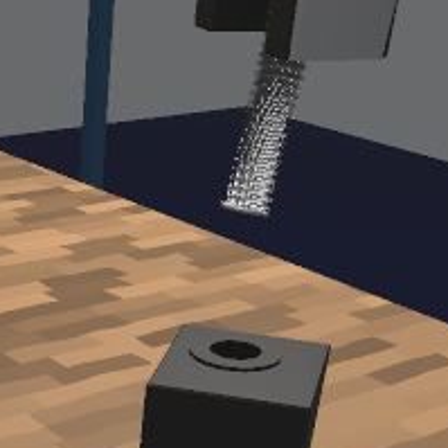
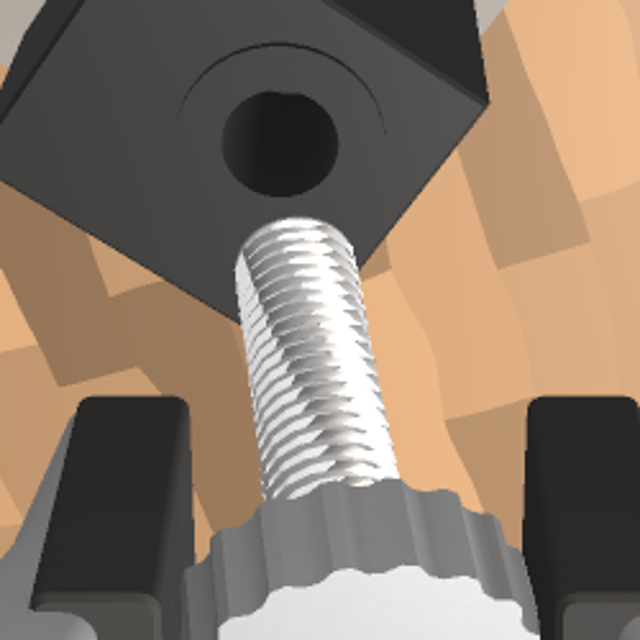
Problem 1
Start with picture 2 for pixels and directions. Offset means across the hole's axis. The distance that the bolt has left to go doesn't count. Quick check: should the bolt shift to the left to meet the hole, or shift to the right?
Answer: It should shift to the left.
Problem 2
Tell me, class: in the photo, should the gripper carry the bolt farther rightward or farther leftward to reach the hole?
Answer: It should carry it farther leftward.
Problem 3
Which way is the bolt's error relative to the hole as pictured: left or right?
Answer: Right
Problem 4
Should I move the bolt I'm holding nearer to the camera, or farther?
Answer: I should move it farther.
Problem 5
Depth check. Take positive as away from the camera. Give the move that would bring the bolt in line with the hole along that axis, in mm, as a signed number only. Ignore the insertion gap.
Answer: +1.9
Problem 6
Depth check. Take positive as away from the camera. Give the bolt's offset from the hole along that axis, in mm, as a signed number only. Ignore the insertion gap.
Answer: -1.9
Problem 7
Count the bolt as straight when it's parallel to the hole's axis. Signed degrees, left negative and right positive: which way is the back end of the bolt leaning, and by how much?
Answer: +8°
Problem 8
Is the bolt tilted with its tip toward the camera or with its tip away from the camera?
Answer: It's tilted 11° with its tip toward the camera.
